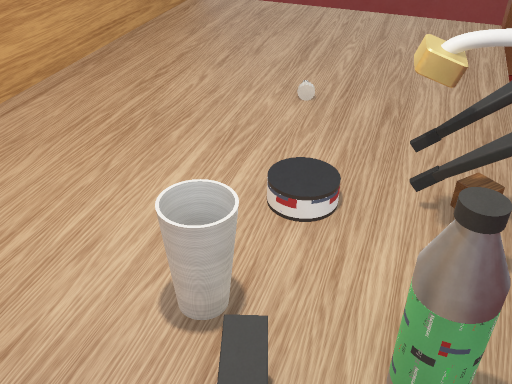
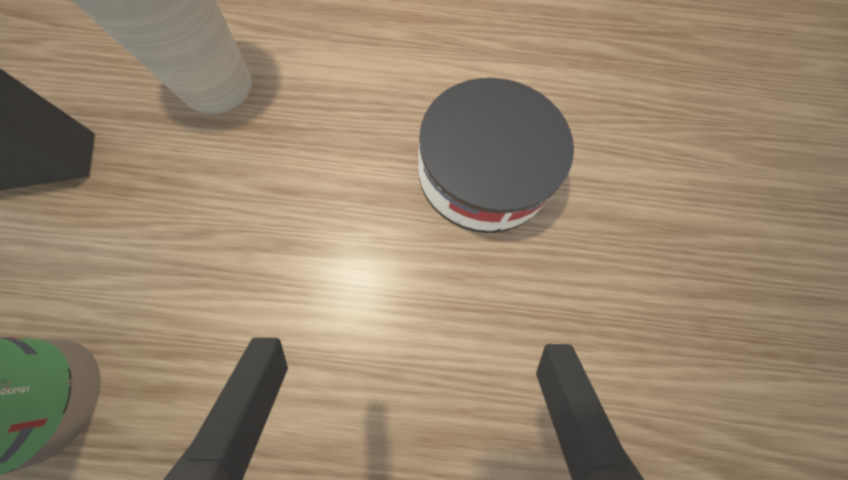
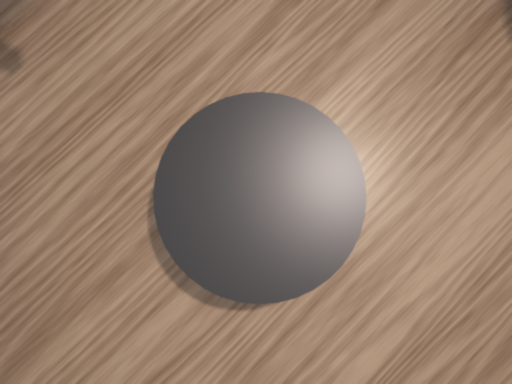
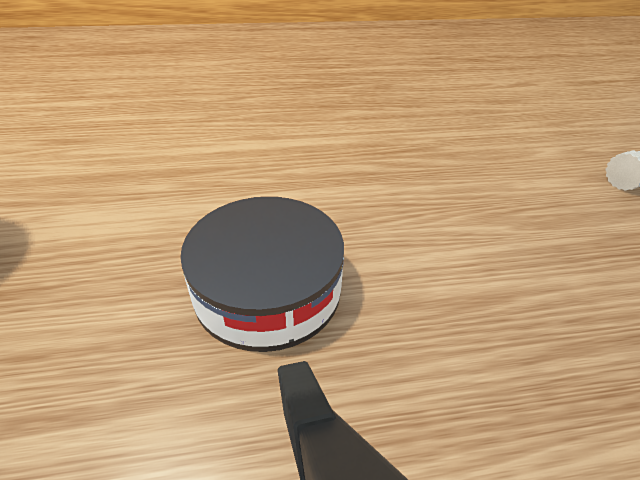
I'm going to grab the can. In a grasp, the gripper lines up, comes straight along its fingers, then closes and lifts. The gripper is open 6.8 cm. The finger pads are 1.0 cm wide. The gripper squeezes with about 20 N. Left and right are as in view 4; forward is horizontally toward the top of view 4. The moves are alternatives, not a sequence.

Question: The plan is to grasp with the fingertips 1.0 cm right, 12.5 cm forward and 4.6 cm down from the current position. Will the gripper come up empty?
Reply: Yes

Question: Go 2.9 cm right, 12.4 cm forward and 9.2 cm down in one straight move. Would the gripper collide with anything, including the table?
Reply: Yes

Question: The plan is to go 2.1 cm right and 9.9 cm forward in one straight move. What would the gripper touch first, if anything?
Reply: Nothing

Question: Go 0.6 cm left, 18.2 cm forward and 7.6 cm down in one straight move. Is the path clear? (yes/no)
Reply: no
